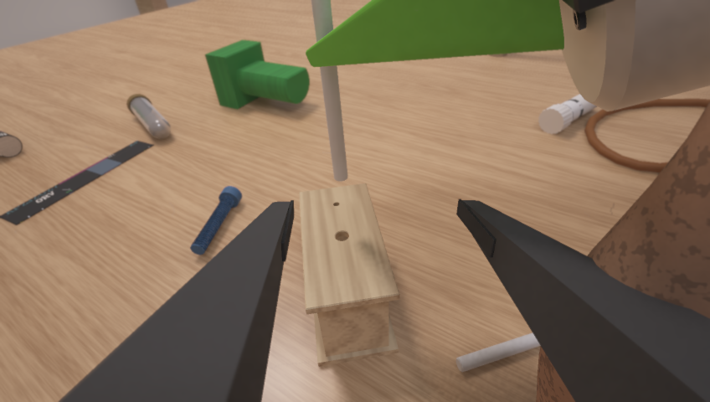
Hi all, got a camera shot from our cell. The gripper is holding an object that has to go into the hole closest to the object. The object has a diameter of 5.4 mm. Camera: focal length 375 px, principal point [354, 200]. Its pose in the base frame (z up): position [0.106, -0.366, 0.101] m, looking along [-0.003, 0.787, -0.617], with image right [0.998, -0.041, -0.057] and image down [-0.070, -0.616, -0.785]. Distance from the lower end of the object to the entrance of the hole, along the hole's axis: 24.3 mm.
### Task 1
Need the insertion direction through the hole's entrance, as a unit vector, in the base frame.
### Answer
[0.00, 0.00, -1.00]
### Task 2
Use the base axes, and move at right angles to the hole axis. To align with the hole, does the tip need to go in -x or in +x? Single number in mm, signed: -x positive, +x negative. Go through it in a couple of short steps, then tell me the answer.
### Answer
Move right ≈ -2.0 mm, along [1.00, 0.05, 0.00]
Move away from the camera ≈ -6.1 mm, along [-0.05, 1.00, 0.00]
x: -2.0 × 1.0 + -6.1 × -0.05 = -1.7 mm
So: 1.7
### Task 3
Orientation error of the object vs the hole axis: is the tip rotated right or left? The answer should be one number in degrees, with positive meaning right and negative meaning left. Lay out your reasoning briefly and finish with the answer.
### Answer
Tip at [341, 177]
50 mm back along its center line: [325, 43]
If it were straight, that would be at [327, 40]
The difference has a component of 2.3 px left
At about 3.37 px/mm, that's 2.3 / 3.37 = 0.7 mm
Its top leans asin(0.7 / 50) = 1° that way, so its tip points right
So: 1
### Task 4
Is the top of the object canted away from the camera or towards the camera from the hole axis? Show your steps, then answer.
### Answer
Tip at [341, 177]
50 mm back along its center line: [325, 43]
If it were straight, that would be at [327, 40]
The difference has a component of 2.1 px towards the camera
At about 0.94 px/mm, that's 2.1 / 0.94 = 2.2 mm
Its top leans asin(2.2 / 50) = 3° that way, so its tip points away from the camera
So: Towards
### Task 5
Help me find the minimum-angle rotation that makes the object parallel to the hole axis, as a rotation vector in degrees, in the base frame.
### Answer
[-3, 1, 0]
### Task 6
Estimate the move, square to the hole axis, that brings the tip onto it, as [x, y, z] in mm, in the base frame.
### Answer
[-1.6, -6.2, 0.0]
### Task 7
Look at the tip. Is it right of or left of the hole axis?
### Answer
Right
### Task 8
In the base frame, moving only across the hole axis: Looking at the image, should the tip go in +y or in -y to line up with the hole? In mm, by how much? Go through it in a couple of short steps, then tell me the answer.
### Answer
Move right ≈ -2.0 mm, along [1.00, 0.05, 0.00]
Move away from the camera ≈ -6.1 mm, along [-0.05, 1.00, 0.00]
y: -2.0 × 0.05 + -6.1 × 1.0 = -6.2 mm
So: -y, 6.2 mm
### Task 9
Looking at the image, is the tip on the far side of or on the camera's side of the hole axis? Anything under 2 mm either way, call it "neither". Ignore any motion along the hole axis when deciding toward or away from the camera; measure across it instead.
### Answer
Far side
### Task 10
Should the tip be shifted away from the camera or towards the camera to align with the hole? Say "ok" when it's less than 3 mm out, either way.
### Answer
Towards
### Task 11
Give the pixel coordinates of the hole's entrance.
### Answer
[342, 235]
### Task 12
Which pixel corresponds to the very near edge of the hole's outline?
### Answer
[342, 240]
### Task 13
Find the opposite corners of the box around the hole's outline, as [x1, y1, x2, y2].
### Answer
[335, 230, 349, 240]
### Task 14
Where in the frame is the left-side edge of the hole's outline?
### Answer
[335, 236]
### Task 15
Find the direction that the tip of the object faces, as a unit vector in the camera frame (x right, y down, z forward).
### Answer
[0.07, 0.76, 0.65]
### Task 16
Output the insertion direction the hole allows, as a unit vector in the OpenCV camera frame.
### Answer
[0.06, 0.78, 0.62]
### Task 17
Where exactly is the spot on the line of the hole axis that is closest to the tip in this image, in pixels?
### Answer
[336, 187]
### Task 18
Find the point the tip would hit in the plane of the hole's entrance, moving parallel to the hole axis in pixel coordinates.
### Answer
[345, 225]
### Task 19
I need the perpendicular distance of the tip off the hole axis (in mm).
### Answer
6.4 mm
